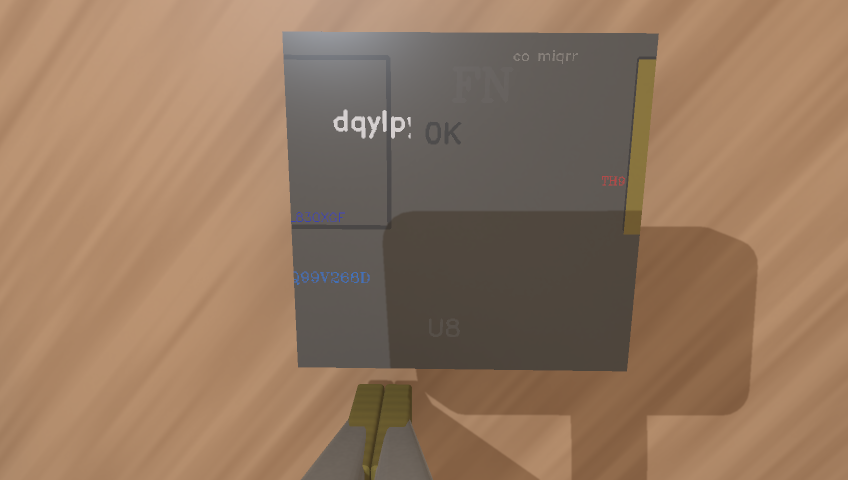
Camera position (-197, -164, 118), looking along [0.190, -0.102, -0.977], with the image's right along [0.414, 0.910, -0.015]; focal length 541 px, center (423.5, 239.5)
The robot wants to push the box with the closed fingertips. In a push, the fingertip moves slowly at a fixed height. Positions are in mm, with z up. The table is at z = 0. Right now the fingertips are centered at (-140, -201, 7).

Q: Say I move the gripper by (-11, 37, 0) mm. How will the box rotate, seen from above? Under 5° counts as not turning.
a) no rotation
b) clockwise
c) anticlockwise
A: c

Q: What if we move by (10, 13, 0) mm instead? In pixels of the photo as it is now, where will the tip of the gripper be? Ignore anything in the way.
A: (456, 435)

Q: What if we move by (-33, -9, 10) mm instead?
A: (268, 327)
